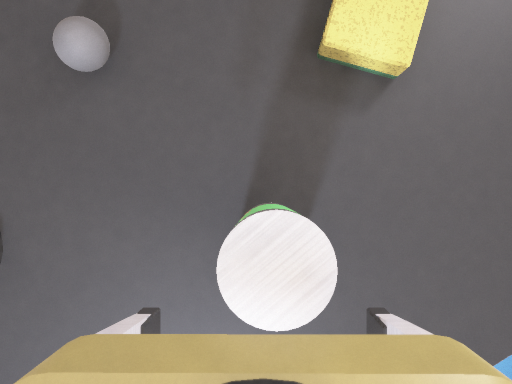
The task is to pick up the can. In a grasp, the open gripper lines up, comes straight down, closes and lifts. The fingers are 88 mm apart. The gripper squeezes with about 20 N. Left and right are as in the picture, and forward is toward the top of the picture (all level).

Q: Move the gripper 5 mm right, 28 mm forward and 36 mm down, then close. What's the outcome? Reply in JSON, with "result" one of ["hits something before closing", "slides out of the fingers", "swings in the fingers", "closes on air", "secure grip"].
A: {"result": "secure grip"}

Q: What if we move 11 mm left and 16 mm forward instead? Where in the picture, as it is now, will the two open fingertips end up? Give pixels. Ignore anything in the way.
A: (134, 291) and (339, 291)

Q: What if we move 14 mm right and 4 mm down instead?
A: (195, 324) and (396, 325)
